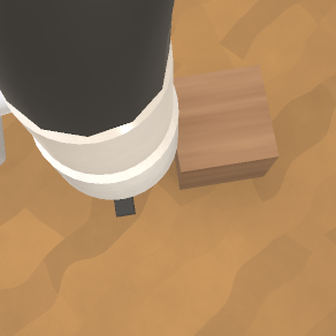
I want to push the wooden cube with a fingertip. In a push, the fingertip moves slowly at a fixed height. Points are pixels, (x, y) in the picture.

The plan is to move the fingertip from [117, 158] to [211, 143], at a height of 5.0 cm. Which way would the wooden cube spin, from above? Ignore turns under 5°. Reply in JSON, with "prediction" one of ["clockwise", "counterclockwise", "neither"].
{"prediction": "counterclockwise"}
